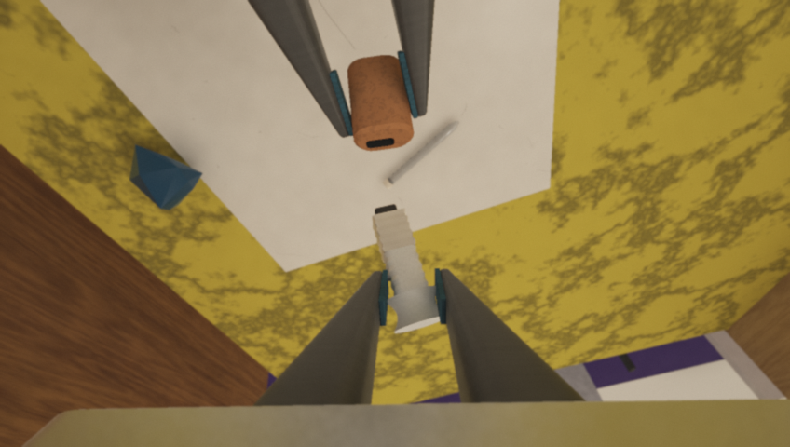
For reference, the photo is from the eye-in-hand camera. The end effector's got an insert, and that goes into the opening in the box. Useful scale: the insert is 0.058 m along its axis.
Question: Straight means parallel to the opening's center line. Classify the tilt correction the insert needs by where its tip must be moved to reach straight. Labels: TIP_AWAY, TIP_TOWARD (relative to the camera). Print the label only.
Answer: TIP_TOWARD

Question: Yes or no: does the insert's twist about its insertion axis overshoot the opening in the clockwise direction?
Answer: Yes

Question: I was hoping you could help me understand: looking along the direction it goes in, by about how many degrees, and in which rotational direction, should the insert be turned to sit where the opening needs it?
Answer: 7° counterclockwise

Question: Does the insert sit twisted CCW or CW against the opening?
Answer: It sits twisted 7° CW.

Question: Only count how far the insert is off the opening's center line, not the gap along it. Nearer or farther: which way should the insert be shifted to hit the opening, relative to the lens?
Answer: Nearer

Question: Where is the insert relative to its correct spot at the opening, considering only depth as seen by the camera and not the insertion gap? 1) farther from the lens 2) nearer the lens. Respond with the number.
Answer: 1

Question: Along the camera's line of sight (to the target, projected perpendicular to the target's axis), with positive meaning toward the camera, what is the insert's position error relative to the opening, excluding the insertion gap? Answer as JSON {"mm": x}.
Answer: {"mm": -27.0}

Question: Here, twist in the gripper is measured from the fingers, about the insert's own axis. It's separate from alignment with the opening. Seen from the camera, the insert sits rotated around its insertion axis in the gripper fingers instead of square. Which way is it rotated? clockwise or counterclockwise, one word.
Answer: clockwise

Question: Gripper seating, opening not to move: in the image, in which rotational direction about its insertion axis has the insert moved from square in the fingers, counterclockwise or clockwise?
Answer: Clockwise

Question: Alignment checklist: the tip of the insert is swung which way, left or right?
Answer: left

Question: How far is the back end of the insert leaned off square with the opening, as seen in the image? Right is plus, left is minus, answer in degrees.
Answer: 9°
